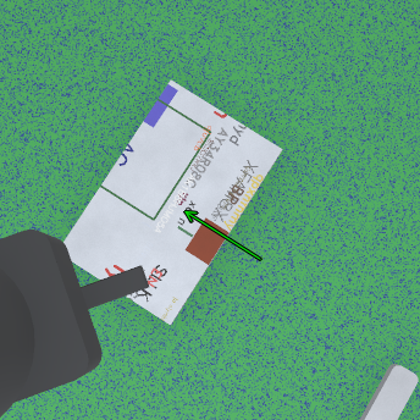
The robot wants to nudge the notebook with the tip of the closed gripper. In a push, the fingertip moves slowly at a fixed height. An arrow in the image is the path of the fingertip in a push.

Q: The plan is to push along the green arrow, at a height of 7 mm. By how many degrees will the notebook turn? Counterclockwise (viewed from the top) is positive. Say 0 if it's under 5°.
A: 0
